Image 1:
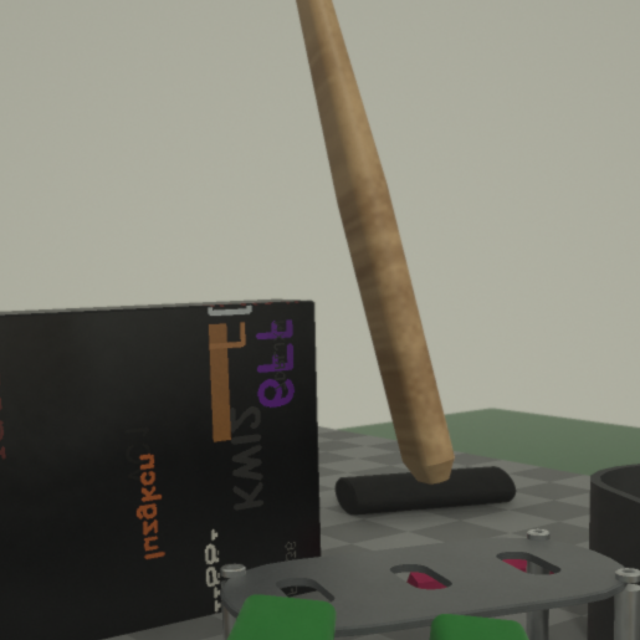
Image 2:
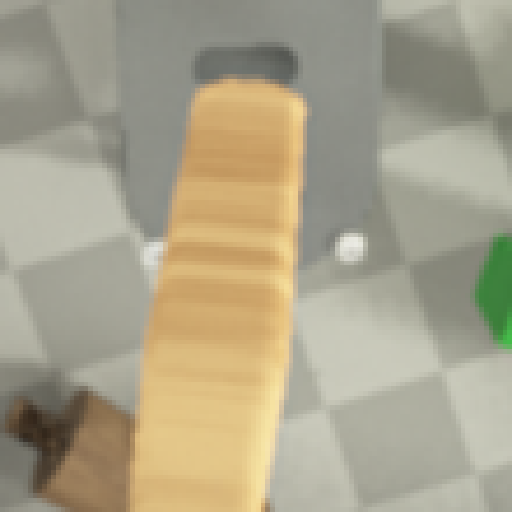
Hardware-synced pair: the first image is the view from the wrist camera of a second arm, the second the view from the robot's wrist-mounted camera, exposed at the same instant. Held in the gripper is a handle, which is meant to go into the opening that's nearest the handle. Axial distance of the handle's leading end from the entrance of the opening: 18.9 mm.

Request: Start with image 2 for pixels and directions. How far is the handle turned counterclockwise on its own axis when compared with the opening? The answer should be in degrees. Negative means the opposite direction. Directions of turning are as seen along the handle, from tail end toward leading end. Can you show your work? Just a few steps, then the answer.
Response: Across its leading end, its midline runs from (218, 89) to (282, 95)
Matched to the opening, that would run from (218, 91) to (282, 93)
So it's rolled about 4° clockwise
Answer: -4

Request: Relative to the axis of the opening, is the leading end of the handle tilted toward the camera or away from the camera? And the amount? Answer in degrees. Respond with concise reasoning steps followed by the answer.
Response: If it were straight, the handle would be seen about 21° from end-on
It's seen about 33° from end-on
Its tail end leans 33 - 21 = 12° away from the camera, so its leading end points toward the camera
Answer: toward, 12 deg

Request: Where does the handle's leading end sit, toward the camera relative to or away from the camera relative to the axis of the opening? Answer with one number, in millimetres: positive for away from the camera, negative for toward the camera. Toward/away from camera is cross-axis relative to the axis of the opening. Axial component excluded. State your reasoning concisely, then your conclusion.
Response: Image 2: leading end at (250, 92), opening at (245, 67)
Image 1: leading end at (433, 479), opening at (420, 576)
Let g be the gap along the axis, d the offset away from image 2's camera, and s the offset to the right in image 2
s ≈ 0.3 mm
In image 2 it looks 3.8 mm out along the axis: 0.34 g + 0.94 d = 3.8
In image 1 it looks 18.5 mm out along the axis: 0.96 g - 0.14 d - 0.25 s = 18.5
Solving: g = 18.9 mm, d = -2.8 mm
Answer: -2.8

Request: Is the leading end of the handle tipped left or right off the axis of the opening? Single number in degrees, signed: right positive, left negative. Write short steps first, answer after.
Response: Leading end at (250, 92)
50 mm back along its center line: (220, 318)
If it were straight, that would be at (270, 246)
The difference has a component of 60.0 px left
At about 8.35 px/mm, that's 60.0 / 8.35 = 7.2 mm
Its tail end leans asin(7.2 / 50) = 8° that way, so its leading end points right
Answer: 8

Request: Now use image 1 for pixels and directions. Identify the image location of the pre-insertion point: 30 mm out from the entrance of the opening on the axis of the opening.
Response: (419, 423)

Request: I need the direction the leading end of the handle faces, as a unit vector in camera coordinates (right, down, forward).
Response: [0.25, 0.96, 0.13]

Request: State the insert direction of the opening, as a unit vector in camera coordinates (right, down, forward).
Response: [0.02, 0.98, 0.18]

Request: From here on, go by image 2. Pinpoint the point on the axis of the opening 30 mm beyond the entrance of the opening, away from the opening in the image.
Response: (254, 137)

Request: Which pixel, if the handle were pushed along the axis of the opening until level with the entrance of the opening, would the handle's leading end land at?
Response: (245, 51)

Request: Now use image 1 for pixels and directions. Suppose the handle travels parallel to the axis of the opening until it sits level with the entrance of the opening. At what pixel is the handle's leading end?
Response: (433, 574)

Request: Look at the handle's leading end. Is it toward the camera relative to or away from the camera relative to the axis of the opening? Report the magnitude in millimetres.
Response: away, 1.2 mm
